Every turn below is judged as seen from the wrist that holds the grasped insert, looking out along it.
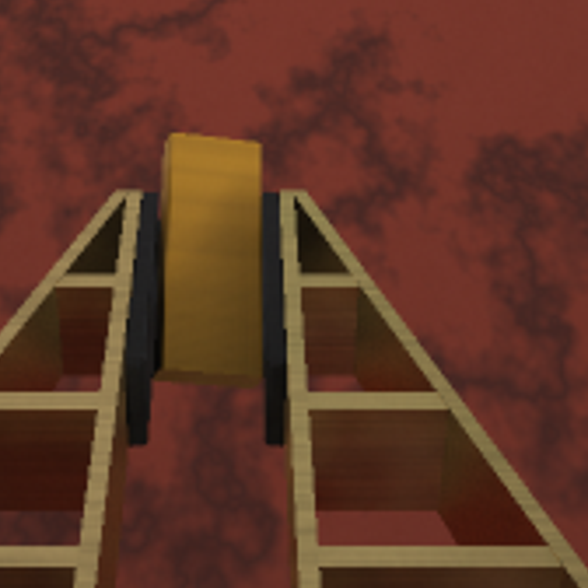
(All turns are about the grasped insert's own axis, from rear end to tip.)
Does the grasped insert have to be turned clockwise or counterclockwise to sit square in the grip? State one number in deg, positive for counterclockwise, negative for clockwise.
+15
